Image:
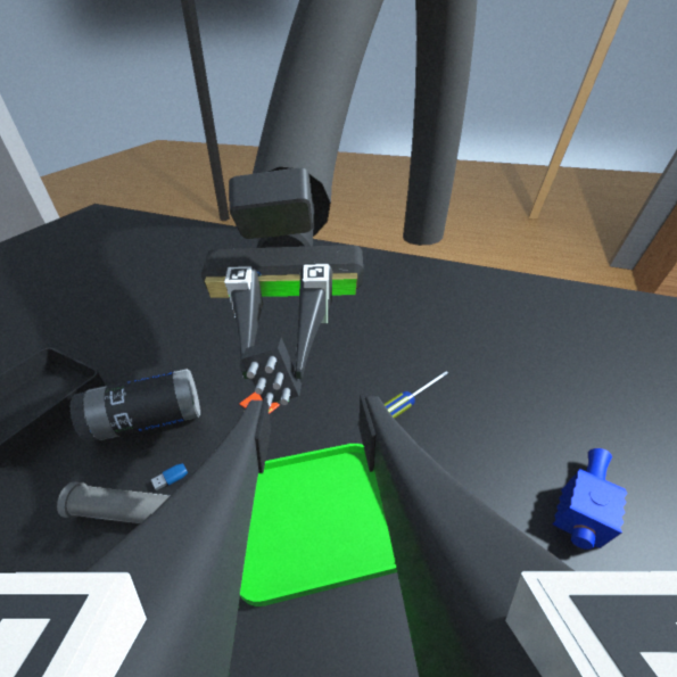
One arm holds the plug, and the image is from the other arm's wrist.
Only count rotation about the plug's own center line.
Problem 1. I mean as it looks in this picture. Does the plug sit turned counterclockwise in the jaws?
yes
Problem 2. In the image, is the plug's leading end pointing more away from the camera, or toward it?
toward
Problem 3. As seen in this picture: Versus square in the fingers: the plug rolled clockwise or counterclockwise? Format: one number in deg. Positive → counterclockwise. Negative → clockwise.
+18
